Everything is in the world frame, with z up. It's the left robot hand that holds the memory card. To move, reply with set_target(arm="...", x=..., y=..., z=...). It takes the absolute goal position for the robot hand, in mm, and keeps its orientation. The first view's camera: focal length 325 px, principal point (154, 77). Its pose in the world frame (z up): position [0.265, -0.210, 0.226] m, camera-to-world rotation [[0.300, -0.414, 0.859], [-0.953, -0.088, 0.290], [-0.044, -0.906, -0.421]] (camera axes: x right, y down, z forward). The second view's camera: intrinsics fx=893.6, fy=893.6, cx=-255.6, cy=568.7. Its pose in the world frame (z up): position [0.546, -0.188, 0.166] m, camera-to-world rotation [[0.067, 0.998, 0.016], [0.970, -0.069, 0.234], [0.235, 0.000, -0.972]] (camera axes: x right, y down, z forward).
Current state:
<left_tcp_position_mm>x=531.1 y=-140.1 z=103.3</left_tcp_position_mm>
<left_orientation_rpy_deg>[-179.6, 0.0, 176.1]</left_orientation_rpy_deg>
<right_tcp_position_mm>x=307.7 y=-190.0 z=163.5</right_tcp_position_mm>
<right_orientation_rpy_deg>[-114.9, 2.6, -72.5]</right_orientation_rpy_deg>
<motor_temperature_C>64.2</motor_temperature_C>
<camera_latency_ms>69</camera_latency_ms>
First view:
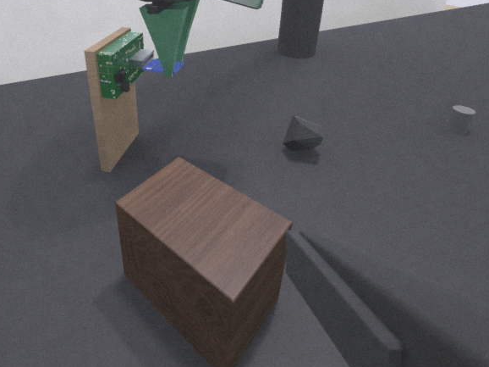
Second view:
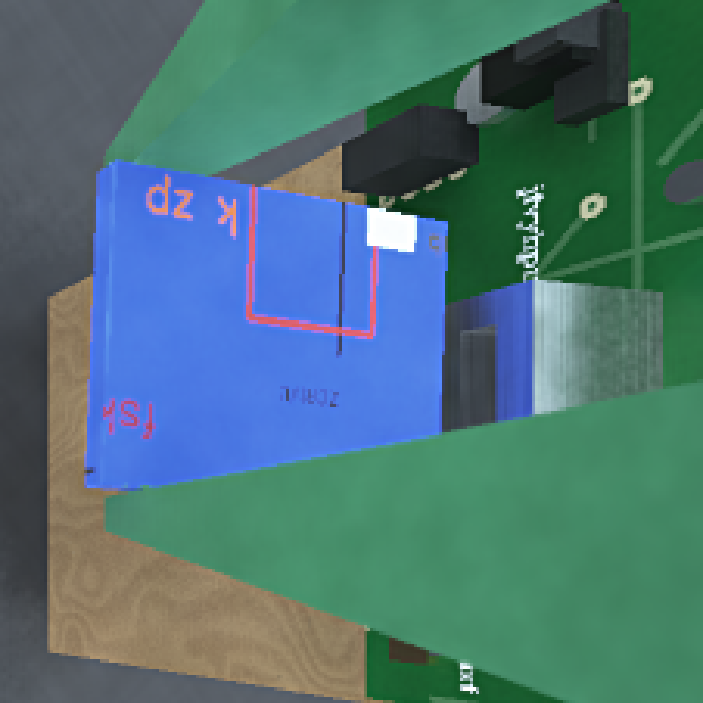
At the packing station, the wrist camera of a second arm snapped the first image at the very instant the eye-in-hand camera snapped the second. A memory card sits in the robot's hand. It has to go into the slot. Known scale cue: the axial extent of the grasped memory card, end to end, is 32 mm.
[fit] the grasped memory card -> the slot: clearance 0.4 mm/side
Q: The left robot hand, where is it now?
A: x=531.1 y=-140.1 z=103.3
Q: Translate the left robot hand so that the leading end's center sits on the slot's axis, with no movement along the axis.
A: set_target(arm="left", x=540.1, y=-140.7, z=104.7)
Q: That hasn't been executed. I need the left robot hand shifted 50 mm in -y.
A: set_target(arm="left", x=531.1, y=-190.1, z=103.3)
